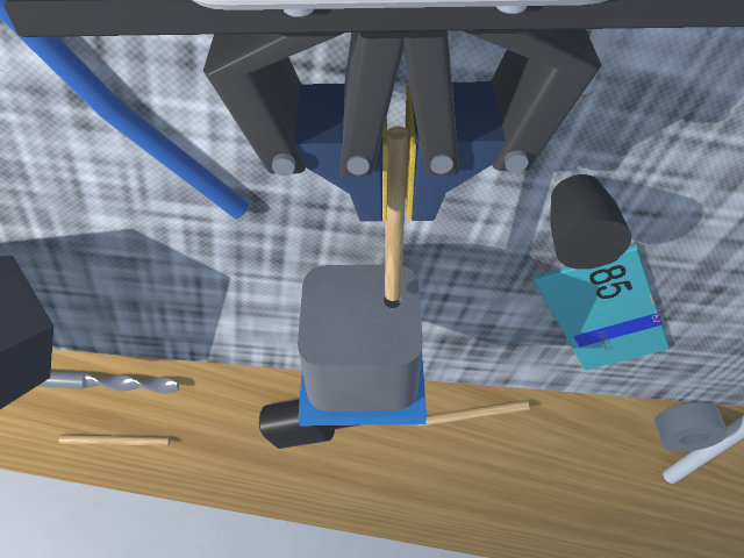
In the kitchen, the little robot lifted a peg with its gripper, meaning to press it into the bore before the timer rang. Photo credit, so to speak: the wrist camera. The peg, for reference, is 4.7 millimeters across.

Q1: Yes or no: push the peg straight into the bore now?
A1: Yes. It's lined up and straight, so slide it straight in.
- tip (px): [392, 294]
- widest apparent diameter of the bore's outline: 17 px
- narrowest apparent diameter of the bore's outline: 13 px
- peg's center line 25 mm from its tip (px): [394, 235]
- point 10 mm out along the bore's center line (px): [393, 279]
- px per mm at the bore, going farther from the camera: 2.7
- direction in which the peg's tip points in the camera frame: [0.01, 0.63, 0.78]
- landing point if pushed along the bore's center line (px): [392, 300]
